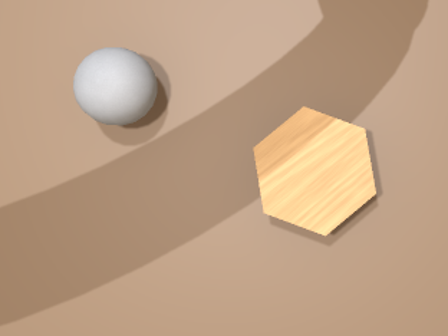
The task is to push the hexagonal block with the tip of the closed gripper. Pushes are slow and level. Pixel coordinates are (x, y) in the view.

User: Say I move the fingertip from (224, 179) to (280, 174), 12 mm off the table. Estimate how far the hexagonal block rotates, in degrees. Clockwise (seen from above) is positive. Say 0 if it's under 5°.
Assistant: 0
